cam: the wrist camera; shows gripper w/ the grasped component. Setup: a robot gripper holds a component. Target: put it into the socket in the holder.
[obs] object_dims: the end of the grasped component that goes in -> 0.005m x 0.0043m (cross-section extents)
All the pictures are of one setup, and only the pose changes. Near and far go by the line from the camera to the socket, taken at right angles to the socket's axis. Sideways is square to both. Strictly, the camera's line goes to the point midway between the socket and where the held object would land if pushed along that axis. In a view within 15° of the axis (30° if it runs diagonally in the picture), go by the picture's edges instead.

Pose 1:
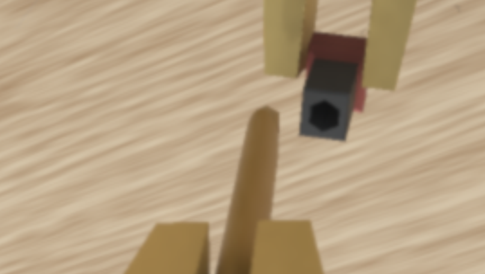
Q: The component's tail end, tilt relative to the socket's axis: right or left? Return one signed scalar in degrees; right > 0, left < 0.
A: 5
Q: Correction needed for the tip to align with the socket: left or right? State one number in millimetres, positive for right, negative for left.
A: 8.5
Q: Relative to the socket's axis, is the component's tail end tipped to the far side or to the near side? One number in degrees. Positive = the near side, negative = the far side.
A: 8
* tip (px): (266, 119)

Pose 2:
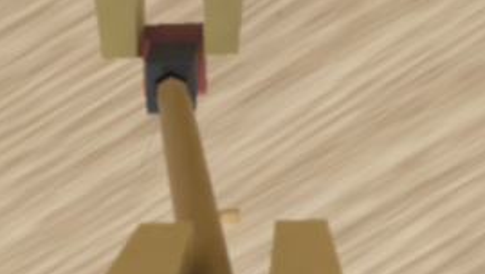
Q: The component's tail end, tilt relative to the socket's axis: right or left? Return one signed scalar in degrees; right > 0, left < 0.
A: 8
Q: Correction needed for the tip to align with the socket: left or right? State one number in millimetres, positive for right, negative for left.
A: -0.2
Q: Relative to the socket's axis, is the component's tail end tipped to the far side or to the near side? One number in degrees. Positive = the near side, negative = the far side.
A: -6
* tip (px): (171, 91)

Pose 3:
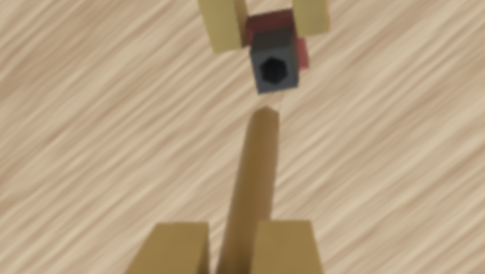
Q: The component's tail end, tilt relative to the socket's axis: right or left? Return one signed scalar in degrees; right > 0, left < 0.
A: 0
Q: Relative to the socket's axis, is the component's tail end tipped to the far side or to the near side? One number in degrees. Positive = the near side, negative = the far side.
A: 1
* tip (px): (266, 119)

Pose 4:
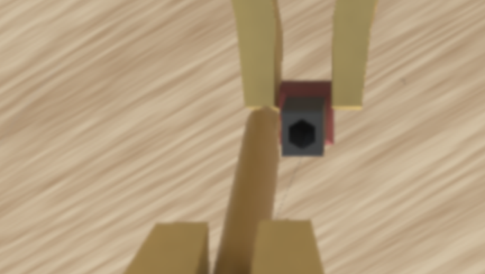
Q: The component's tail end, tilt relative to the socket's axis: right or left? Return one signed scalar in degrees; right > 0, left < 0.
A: 2
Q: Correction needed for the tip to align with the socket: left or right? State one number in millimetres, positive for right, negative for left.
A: 4.5
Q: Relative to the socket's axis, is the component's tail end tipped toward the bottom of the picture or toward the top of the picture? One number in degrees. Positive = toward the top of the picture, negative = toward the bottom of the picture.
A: -7
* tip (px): (266, 119)

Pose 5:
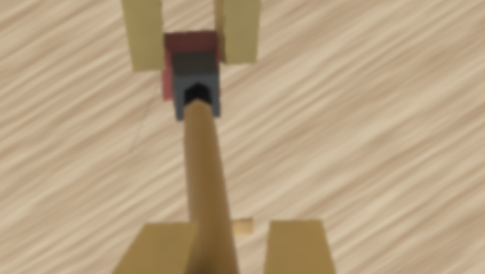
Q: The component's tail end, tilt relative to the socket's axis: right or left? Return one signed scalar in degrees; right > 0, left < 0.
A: -2
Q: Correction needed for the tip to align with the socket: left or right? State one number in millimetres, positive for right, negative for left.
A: 0.8
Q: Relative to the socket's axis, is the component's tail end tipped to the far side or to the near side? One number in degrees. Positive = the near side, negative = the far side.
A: 1
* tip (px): (197, 113)

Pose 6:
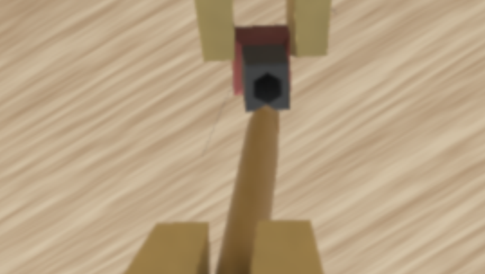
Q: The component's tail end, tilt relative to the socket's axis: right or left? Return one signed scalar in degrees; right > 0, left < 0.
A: -7
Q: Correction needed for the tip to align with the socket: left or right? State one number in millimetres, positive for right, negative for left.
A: 1.3
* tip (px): (266, 119)

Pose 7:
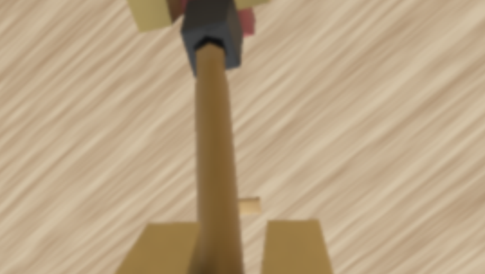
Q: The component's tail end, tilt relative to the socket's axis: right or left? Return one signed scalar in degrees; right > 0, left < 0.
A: 5
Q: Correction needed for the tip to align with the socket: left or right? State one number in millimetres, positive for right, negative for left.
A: -0.1
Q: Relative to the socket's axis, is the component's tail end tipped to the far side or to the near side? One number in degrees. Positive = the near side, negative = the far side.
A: -1
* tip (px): (210, 57)

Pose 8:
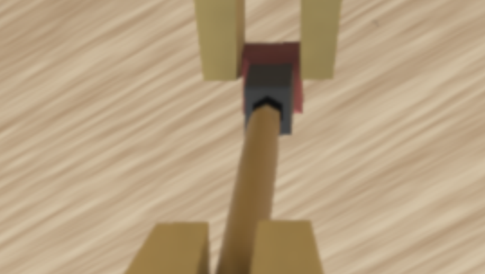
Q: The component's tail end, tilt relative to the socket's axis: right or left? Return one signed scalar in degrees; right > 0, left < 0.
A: 0
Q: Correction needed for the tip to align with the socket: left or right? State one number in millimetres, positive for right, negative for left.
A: 0.0
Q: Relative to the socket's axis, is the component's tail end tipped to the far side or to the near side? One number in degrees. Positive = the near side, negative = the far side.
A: 0
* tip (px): (266, 119)
